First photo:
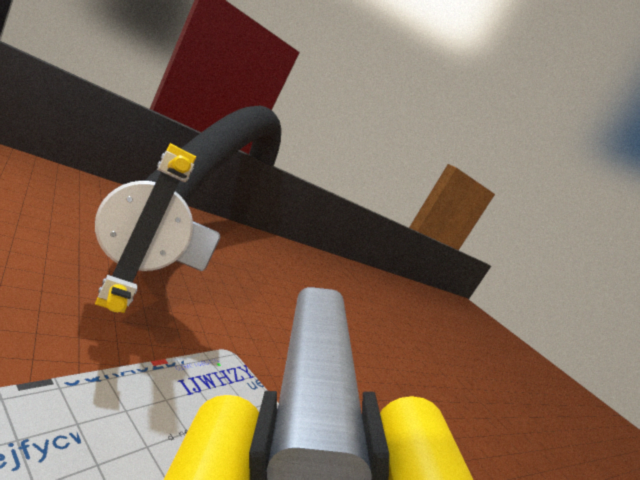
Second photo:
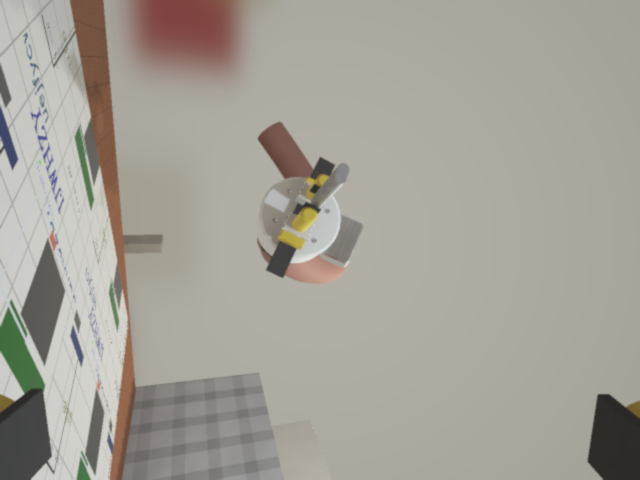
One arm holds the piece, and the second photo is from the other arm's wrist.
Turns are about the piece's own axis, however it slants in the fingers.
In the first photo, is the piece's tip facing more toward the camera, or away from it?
Away
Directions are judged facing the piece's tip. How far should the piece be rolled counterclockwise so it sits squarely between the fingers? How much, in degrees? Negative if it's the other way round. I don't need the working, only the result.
-6
